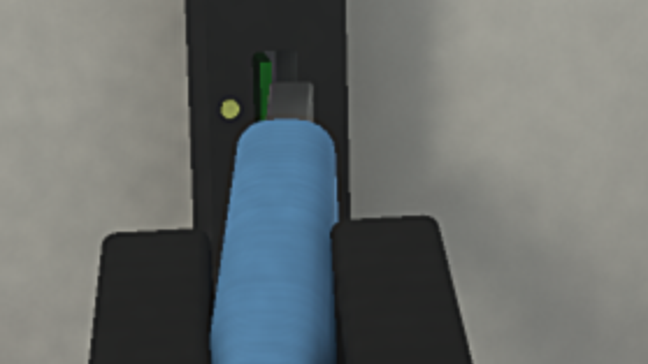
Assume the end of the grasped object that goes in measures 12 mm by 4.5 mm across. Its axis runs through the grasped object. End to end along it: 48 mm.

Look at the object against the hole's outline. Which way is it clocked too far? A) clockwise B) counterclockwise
B

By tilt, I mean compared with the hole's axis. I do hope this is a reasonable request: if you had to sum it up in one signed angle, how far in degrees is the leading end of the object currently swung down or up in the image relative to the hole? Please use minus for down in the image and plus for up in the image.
+11°

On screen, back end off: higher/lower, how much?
Lower, 11°

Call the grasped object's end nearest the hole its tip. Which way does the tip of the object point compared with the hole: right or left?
Right
